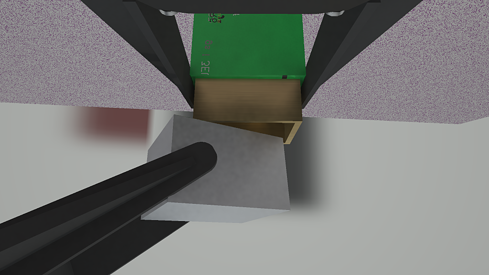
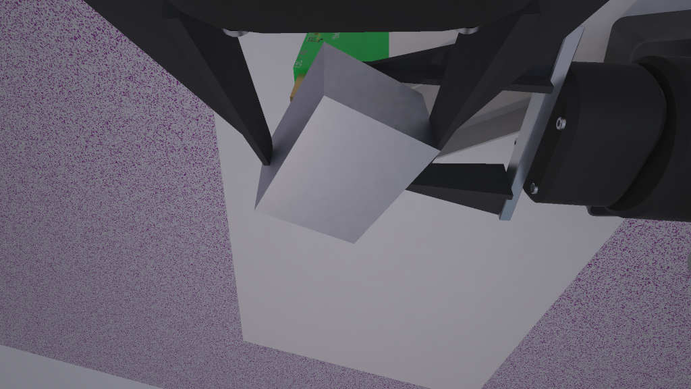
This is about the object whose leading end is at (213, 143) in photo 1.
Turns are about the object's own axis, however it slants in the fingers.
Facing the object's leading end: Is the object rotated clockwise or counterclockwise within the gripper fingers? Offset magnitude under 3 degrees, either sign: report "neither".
counterclockwise
